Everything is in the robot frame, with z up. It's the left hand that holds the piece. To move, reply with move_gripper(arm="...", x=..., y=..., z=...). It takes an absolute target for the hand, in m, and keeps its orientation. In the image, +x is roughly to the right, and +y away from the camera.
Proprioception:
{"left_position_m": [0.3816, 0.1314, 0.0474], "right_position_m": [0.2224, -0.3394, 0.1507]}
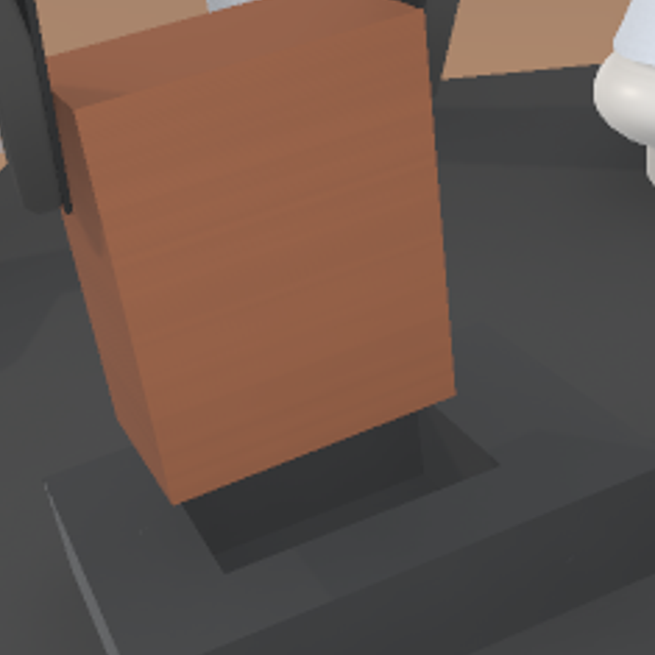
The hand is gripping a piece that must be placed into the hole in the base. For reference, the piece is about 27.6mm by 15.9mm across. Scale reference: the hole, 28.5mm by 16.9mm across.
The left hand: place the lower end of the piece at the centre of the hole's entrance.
move_gripper(arm="left", x=0.3849, y=0.1329, z=0.0382)
